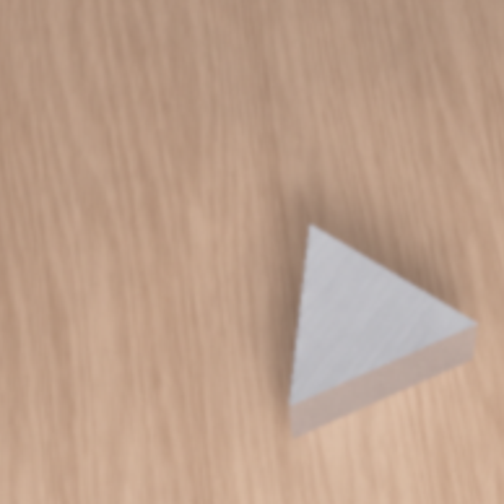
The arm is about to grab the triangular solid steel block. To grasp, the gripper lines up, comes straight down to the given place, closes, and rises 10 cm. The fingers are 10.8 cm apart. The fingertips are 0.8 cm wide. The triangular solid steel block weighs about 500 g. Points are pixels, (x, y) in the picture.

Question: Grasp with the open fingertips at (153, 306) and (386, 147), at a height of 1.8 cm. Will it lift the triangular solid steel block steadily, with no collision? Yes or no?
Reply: No
